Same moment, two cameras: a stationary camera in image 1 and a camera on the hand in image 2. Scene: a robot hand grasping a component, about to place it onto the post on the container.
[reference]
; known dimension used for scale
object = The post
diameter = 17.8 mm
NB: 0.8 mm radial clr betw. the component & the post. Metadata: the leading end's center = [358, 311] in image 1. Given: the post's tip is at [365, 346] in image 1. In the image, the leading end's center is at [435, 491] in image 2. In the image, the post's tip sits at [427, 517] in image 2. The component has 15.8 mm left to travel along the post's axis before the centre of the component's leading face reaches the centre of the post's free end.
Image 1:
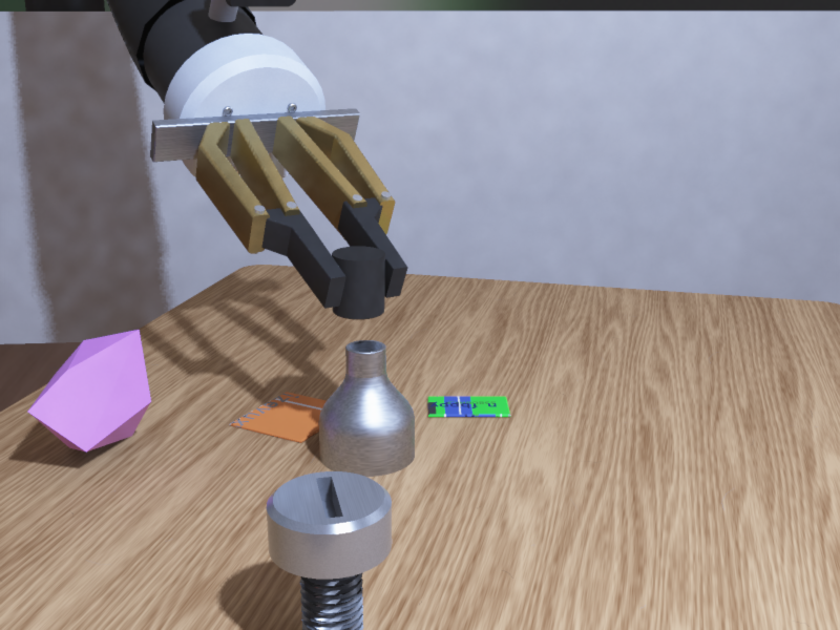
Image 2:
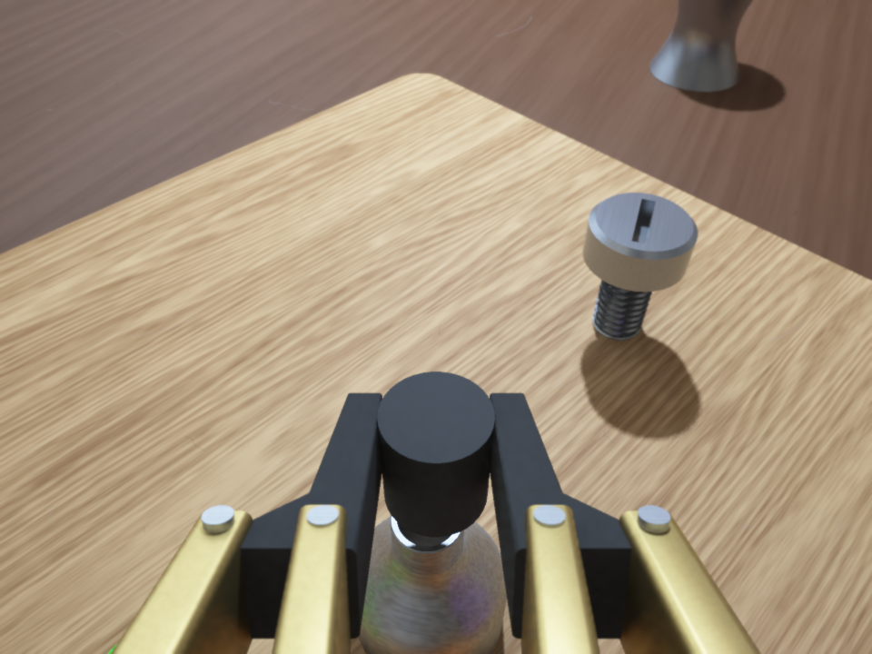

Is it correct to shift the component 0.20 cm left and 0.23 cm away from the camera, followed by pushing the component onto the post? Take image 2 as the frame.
No. Tilt the component's upper end 2 degrees towards the camera, pivoting on its leading end. Then make that move, and push it straight on.
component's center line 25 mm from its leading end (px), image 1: [358, 255]
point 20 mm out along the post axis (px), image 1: [365, 302]
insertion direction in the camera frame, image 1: [0.00, 0.95, 0.31]
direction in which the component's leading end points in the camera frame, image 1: [-0.02, 0.94, 0.34]
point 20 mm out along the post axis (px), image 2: [426, 471]
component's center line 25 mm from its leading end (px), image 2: [436, 417]
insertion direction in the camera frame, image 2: [0.00, 0.70, 0.72]
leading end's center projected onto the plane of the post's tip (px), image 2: [435, 526]
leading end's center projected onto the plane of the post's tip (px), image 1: [359, 345]

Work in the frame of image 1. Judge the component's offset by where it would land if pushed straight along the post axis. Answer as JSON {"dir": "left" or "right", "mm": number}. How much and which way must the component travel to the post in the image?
{"dir": "right", "mm": 2.9}

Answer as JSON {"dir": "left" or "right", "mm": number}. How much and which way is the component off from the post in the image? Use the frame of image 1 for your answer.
{"dir": "left", "mm": 2.9}

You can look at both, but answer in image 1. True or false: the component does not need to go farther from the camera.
True

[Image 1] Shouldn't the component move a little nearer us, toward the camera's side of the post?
Yes
